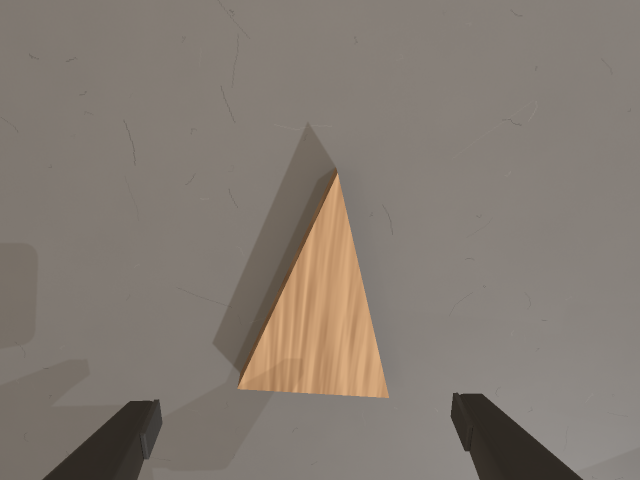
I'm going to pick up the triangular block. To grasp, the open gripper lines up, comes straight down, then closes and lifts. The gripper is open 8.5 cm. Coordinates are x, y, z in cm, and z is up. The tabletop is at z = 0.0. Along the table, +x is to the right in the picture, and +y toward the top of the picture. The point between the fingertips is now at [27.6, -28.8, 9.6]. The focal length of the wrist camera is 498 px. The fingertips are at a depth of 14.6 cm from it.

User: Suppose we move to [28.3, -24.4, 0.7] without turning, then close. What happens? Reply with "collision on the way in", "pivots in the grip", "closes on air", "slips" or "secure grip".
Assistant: secure grip

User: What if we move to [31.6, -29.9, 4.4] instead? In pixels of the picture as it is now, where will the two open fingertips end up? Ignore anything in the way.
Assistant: [300, 343] and [510, 339]

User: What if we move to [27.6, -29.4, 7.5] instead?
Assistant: [179, 383] and [432, 378]

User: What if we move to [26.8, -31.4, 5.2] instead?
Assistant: [178, 390] and [394, 385]

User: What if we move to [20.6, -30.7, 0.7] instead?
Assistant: [65, 319] and [248, 316]

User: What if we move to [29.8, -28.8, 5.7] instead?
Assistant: [250, 338] and [480, 333]

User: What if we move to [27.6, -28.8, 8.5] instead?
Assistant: [170, 388] and [442, 382]
